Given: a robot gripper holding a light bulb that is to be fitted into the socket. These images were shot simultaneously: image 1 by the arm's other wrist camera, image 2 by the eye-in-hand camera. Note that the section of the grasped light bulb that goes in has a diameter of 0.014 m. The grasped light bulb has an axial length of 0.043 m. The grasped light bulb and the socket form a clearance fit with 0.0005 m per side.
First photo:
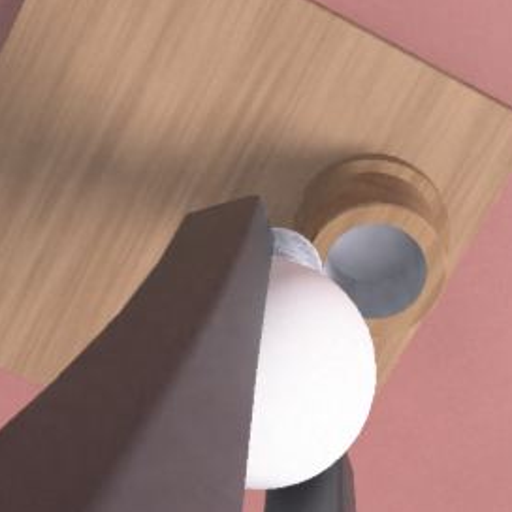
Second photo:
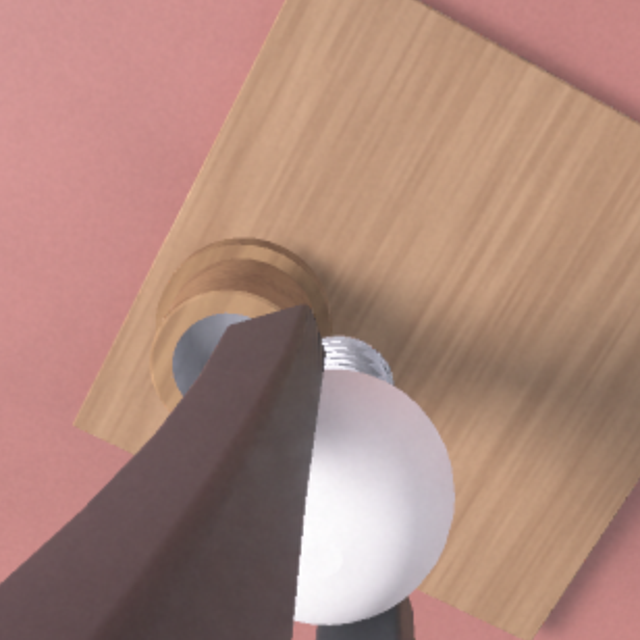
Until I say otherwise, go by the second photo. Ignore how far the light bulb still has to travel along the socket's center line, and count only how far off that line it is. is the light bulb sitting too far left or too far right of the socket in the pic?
too far right
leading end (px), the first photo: (274, 270)
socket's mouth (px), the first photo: (375, 271)
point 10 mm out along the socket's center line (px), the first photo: (378, 300)
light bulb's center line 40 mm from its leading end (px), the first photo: (256, 415)
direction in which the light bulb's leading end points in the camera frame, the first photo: [0.00, -0.29, 0.96]
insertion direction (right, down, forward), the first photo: [0.00, -0.29, 0.96]
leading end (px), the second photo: (339, 384)
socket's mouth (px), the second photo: (229, 367)
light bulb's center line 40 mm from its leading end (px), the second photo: (324, 543)
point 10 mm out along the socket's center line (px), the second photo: (219, 397)
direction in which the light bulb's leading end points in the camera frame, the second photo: [0.00, -0.29, 0.96]
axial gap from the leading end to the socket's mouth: 2.5 mm
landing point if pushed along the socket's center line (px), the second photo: (340, 376)
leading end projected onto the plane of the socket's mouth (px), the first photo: (275, 263)
